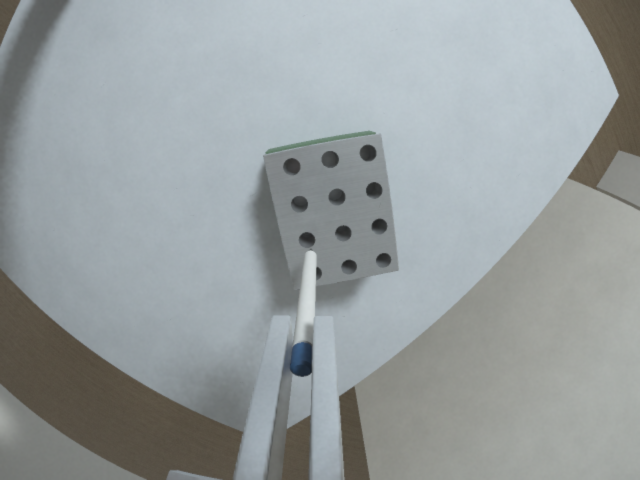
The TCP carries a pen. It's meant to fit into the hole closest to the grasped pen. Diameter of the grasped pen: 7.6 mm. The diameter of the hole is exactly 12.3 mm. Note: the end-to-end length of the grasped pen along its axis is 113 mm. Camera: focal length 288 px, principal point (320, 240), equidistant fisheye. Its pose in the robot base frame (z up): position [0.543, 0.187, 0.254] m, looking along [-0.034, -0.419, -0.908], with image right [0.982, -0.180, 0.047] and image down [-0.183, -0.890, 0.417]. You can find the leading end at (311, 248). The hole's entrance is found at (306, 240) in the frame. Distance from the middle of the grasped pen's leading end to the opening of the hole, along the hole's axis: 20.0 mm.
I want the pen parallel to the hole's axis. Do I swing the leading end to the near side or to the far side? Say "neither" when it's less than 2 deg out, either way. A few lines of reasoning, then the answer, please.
If it were straight, the pen would be seen about 19° from end-on
It's seen about 20° from end-on
Its rear end leans 20 - 19 = 1° to the far side, so its leading end points to the near side
Answer: neither
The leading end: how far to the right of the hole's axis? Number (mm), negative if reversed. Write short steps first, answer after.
Leading end at (311, 248), hole at (306, 240)
Gap along the axis ≈ 20.0 mm
Pushed straight in, it lands at (311, 240)
Its miss has a component of 4.4 px right
Scale that way ≈ 1.36 px/mm
Offset = 4.4 / 1.36 = 3.2 mm
Answer: 3.2
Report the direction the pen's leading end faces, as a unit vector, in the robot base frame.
[0.03, -0.12, -0.99]
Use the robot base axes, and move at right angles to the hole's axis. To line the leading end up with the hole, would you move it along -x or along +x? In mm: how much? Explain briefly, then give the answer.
Move right ≈ -3.2 mm, along [0.97, -0.24, 0.03]
Move to the far side ≈ 0.0 mm, along [-0.24, -0.96, 0.13]
x: -3.2 × 0.97 + 0.0 × -0.24 = -3.1 mm
Answer: -x, 3.1 mm
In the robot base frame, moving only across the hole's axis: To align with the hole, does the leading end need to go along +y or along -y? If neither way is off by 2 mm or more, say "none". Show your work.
Move right ≈ -3.2 mm, along [0.97, -0.24, 0.03]
Move to the far side ≈ 0.0 mm, along [-0.24, -0.96, 0.13]
y: -3.2 × -0.24 + 0.0 × -0.96 = 0.8 mm
Answer: none
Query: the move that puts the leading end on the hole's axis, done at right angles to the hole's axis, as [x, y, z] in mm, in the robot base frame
[-3.1, 0.7, -0.1]
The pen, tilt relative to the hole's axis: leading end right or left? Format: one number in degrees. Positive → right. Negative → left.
1
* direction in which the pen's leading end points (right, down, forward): [0.00, -0.31, 0.95]
